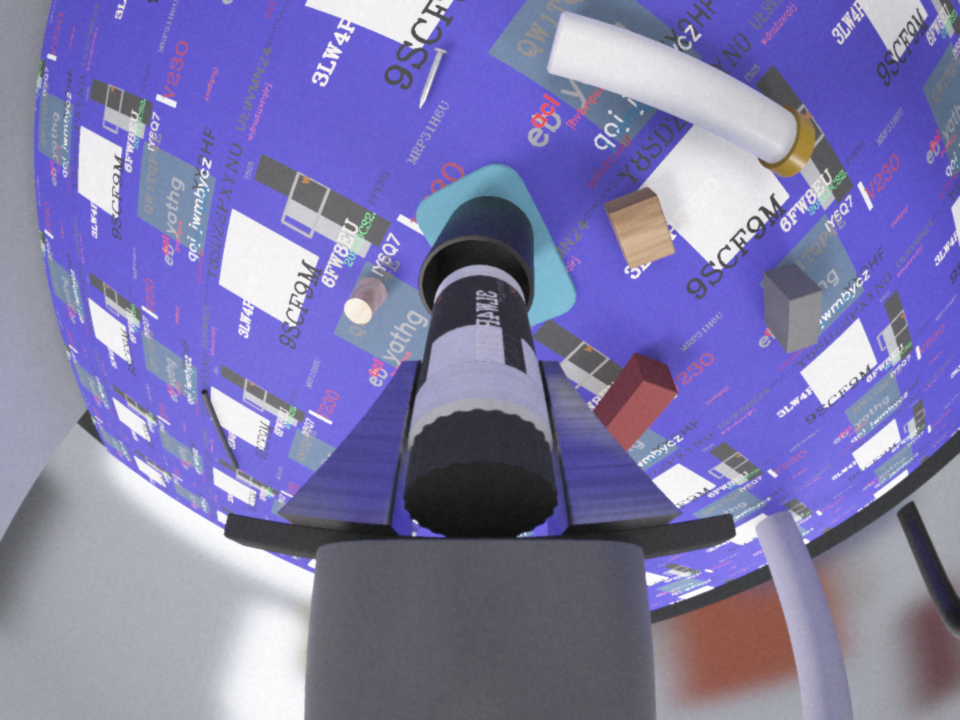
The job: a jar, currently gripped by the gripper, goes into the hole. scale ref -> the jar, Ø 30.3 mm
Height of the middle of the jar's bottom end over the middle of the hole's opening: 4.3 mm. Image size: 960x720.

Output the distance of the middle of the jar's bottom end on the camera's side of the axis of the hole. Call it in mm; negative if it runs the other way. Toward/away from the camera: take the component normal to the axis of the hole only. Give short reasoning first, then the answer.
Leading end at [479, 303], hole at [475, 290]
Gap along the axis ≈ 4.3 mm
Pushed straight in, it lands at [481, 297]
Its miss has a component of 5.5 px away from the camera
Scale that way ≈ 2.48 px/mm
Offset = 5.5 / 2.48 = 2.2 mm
=> -2.2
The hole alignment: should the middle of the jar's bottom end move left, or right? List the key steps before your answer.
Leading end at [479, 303], hole at [475, 290]
Gap along the axis ≈ 4.3 mm
Pushed straight in, it lands at [481, 297]
Its miss has a component of 7.3 px right
Scale that way ≈ 2.88 px/mm
Offset = 7.3 / 2.88 = 2.5 mm
=> left
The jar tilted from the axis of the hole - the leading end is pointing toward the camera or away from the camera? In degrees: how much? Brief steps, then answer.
Leading end at [479, 303]
50 mm back along its center line: [480, 406]
If it were straight, that would be at [455, 411]
The difference has a component of 9.6 px toward the camera
At about 2.87 px/mm, that's 9.6 / 2.87 = 3.3 mm
Its rear end leans asin(3.3 / 50) = 4° that way, so its leading end points away from the camera
=> away, 4 degrees
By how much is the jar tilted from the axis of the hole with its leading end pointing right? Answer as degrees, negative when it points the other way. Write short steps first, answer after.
Leading end at [479, 303]
50 mm back along its center line: [480, 406]
If it were straight, that would be at [455, 411]
The difference has a component of 22.8 px right
At about 4.23 px/mm, that's 22.8 / 4.23 = 5.4 mm
Its rear end leans asin(5.4 / 50) = 6° that way, so its leading end points left
=> -6
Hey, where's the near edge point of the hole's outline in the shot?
[487, 241]
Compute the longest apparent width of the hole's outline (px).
108 px
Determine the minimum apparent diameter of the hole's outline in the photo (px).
93 px
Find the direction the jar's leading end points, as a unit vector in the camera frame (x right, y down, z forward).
[0.00, -0.60, 0.80]
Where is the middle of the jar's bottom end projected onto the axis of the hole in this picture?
[473, 296]
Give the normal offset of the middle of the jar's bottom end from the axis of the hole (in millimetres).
3.4 mm
